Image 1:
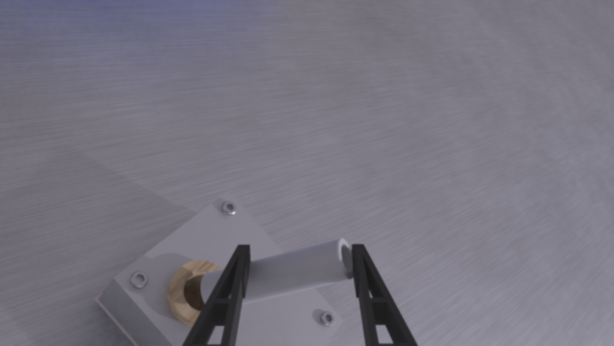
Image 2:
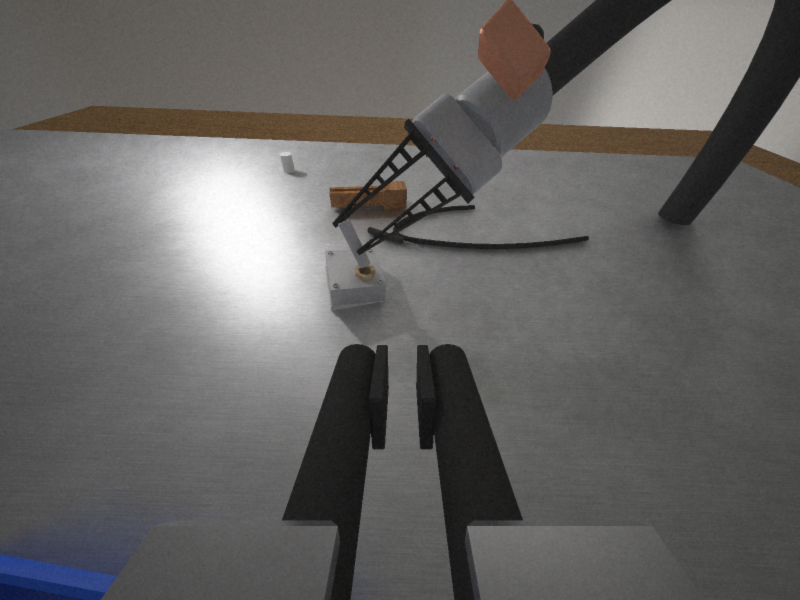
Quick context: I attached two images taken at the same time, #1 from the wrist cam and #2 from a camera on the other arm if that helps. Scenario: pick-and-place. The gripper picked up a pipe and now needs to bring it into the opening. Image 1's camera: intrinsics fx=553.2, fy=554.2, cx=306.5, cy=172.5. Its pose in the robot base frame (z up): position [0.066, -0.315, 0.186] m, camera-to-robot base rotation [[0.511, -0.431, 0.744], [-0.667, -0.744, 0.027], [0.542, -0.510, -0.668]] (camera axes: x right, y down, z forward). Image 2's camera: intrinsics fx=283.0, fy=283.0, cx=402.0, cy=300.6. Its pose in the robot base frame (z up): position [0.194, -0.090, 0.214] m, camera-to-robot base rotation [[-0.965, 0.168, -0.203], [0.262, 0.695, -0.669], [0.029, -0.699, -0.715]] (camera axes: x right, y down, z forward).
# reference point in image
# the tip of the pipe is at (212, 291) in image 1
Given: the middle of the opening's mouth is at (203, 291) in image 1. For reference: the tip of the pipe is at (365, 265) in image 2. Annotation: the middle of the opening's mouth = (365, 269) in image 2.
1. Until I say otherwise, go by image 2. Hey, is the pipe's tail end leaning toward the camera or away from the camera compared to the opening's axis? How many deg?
21 deg away

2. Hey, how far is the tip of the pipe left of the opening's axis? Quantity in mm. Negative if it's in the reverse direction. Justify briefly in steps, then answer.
Tip at (365, 265), opening at (365, 269)
Gap along the axis ≈ 4.8 mm
Pushed straight in, it lands at (365, 268)
Its miss has a component of 0.2 px left
Scale that way ≈ 0.98 px/mm
Offset = 0.2 / 0.98 = 0.2 mm
Answer: +0.2

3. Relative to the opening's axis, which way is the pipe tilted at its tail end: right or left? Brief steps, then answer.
Tip at (365, 265)
30 mm back along its center line: (351, 238)
If it were straight, that would be at (365, 239)
The difference has a component of 14.4 px left
At about 1.05 px/mm, that's 14.4 / 1.05 = 13.7 mm
Its tail end leans asin(13.7 / 30) = 27° that way, so its tip points right
Answer: Left

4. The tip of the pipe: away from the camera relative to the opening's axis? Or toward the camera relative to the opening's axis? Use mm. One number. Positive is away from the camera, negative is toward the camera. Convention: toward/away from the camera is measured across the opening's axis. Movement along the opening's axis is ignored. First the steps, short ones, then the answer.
Image 2: tip at (365, 265), opening at (365, 269)
Image 1: tip at (212, 291), opening at (203, 291)
Let g be the gap along the axis, d the offset away from image 2's camera, and s the offset to the right in image 2
s ≈ -0.2 mm
In image 2 it looks 5.0 mm out along the axis: 0.78 g + 0.62 d = 5.0
In image 1 it looks 2.0 mm across the axis (down is positive): 0.98 d - 0.18 s = 2.0
Solving: g = 4.8 mm, d = 2.0 mm
Answer: +2.0
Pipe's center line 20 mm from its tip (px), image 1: (266, 278)
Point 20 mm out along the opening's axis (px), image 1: (226, 270)
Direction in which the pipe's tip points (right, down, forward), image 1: [-0.89, 0.28, 0.36]
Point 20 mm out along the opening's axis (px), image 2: (365, 253)
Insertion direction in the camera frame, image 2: [-0.11, 0.71, 0.69]
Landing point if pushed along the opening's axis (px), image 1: (206, 296)
